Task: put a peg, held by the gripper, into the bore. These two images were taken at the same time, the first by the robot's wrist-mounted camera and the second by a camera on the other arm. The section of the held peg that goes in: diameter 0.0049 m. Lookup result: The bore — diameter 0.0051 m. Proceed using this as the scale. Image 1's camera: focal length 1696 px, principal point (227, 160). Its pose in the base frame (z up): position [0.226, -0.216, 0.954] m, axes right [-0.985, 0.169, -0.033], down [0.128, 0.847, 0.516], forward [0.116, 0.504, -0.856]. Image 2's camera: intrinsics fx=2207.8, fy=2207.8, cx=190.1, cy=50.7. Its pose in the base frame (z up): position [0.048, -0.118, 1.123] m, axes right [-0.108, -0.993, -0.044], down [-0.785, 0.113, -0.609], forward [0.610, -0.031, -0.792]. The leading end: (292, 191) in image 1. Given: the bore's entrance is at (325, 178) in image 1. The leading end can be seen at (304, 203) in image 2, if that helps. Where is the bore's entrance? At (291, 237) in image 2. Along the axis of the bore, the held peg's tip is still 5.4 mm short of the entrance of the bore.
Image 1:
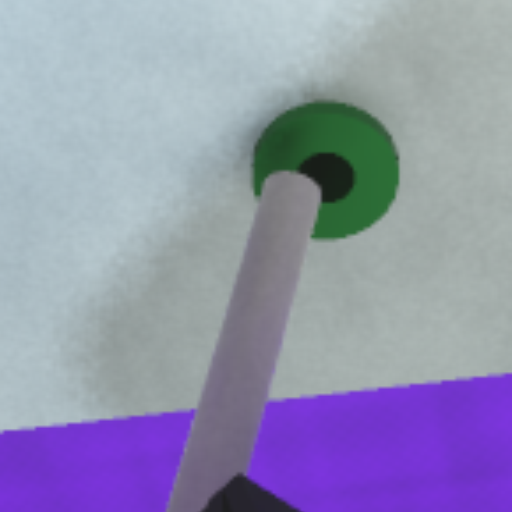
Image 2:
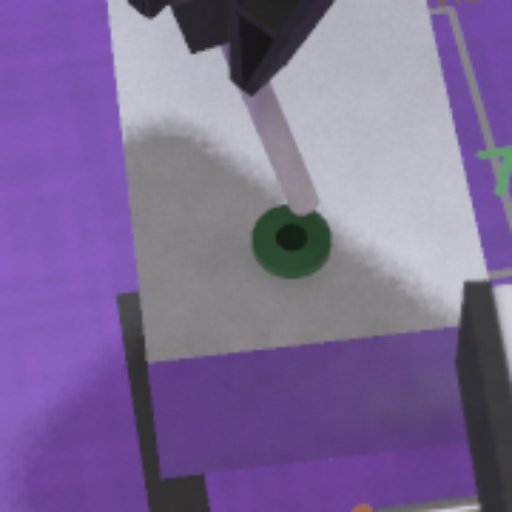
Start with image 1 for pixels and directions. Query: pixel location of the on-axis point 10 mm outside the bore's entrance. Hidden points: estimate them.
(327, 244)
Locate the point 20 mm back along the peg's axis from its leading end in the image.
(235, 392)
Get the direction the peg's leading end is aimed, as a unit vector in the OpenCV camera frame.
[0.24, -0.73, 0.64]
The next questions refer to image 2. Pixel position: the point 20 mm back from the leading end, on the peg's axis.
(265, 110)
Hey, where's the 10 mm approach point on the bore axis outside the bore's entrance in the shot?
(291, 202)
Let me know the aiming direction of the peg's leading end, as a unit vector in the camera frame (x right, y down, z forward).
[0.33, 0.74, 0.59]
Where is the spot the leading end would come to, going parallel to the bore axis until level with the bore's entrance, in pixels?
(304, 222)
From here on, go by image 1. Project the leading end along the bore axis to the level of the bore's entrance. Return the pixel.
(292, 157)
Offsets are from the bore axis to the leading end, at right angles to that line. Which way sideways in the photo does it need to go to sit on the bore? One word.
right
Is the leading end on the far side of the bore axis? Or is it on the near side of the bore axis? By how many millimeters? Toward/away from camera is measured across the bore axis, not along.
2 mm to the near side
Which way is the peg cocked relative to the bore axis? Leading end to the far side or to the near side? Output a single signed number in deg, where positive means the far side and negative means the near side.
-17.4
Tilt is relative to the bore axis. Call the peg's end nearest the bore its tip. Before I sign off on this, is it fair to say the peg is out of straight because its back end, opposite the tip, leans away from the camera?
Yes
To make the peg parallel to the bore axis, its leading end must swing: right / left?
Left
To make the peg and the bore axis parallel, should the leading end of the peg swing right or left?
Left
